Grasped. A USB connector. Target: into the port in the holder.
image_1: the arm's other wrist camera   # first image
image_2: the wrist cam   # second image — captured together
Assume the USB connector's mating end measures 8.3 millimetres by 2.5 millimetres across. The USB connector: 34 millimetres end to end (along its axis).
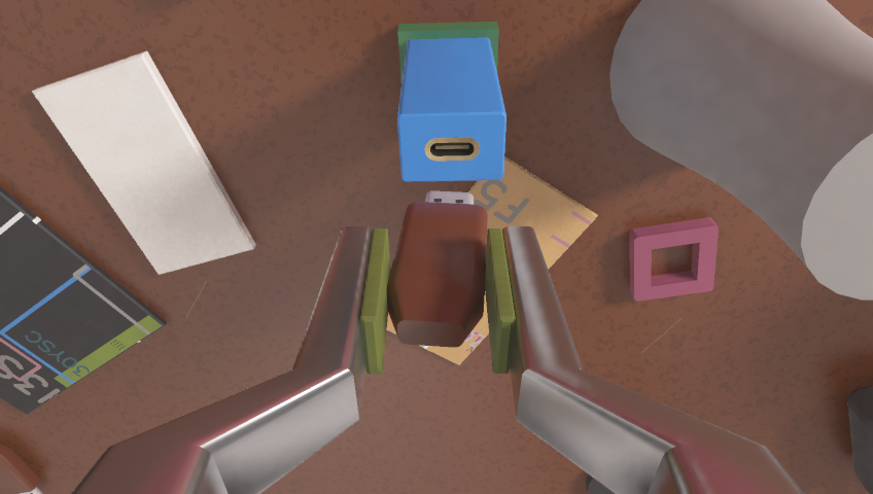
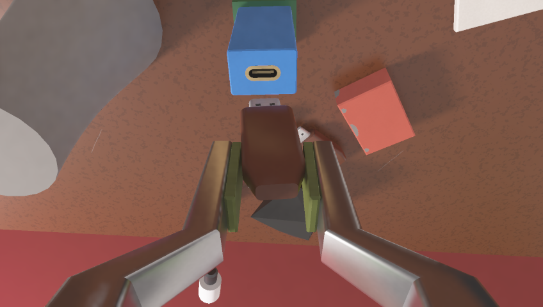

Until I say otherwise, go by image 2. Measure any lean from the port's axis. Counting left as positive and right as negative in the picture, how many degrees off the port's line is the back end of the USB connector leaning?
-5°

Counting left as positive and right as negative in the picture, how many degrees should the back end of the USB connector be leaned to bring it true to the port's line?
5°

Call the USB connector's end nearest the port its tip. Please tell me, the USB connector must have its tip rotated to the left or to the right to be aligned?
To the right.

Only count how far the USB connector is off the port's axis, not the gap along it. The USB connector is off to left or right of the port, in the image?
Right

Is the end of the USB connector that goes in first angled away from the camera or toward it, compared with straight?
toward

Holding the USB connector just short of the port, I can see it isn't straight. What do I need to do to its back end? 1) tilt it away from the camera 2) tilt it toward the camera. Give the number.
2

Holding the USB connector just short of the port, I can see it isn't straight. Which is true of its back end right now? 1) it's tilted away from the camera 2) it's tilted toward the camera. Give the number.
1
